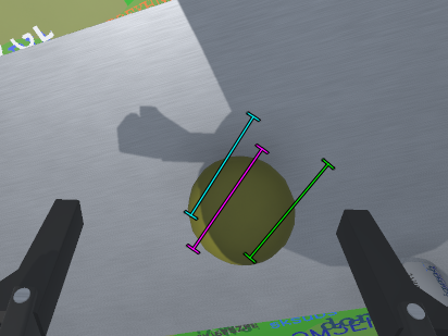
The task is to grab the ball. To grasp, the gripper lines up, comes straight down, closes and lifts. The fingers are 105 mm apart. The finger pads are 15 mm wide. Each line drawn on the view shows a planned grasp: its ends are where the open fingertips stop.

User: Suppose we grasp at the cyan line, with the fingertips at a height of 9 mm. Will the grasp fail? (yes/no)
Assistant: no
